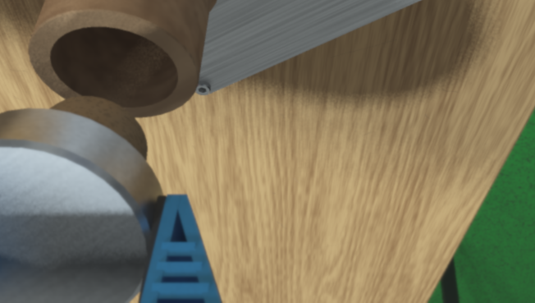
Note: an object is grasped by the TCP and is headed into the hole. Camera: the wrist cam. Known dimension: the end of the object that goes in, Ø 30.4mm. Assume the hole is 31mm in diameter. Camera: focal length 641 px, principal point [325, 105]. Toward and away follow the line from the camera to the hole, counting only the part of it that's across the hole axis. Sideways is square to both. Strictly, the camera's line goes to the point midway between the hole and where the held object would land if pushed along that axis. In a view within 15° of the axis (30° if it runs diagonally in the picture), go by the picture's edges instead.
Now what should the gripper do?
Tilt the object's rear end 9° right and 23° farther from the camera, pivoting on its leading end. Shift the object 0.9 mm farther from the camera. Then push it straight in.
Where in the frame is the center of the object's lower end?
[94, 143]
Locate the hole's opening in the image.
[115, 70]
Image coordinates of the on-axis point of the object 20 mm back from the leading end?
[62, 195]
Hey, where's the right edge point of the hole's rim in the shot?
[176, 85]
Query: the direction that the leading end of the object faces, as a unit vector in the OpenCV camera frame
[0.00, -0.47, 0.88]
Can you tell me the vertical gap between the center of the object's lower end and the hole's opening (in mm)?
22.7
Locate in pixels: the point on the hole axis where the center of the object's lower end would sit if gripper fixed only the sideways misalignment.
[95, 145]
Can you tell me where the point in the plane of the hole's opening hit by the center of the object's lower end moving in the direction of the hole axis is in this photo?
[114, 67]
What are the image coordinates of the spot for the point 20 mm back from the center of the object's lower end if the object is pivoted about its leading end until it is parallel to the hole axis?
[73, 222]
